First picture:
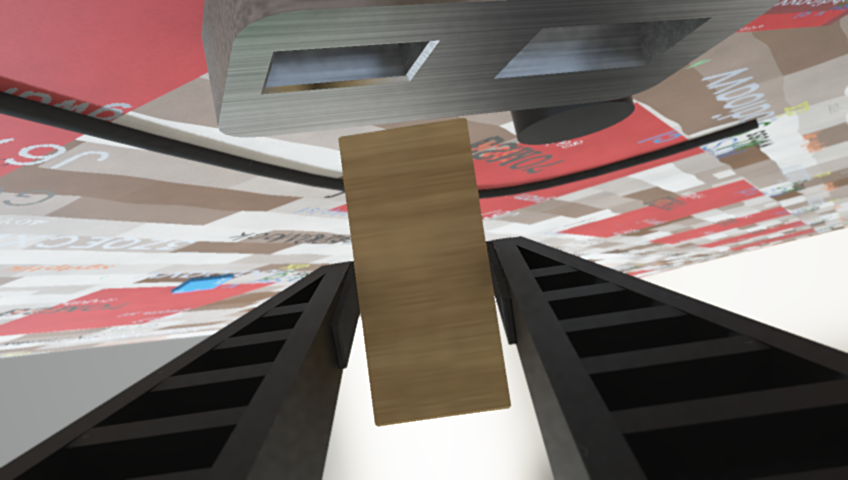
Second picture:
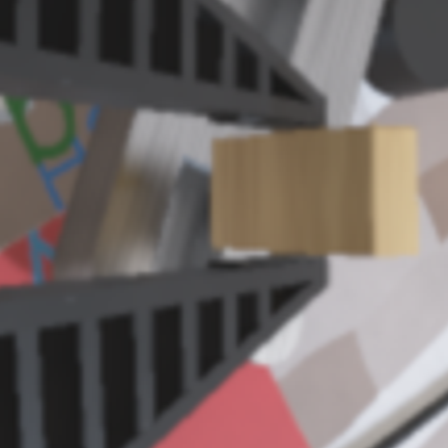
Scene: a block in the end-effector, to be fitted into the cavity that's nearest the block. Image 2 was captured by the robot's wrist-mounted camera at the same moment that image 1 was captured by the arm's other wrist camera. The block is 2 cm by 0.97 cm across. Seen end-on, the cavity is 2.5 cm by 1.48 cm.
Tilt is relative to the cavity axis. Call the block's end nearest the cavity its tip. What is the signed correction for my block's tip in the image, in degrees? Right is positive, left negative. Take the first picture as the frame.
-4°
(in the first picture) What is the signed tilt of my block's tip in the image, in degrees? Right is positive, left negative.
4°
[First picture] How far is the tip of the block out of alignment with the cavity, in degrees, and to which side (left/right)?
4 degrees, right
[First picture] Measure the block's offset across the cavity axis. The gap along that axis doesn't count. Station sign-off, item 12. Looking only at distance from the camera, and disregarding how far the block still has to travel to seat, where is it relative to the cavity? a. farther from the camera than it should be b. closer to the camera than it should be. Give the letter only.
b
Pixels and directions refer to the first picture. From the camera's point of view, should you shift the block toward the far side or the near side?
The far side
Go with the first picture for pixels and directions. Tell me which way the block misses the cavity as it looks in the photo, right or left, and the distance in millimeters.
Right, 6.6 millimeters
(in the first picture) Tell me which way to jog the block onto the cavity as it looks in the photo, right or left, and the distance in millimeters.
Left, 6.6 millimeters
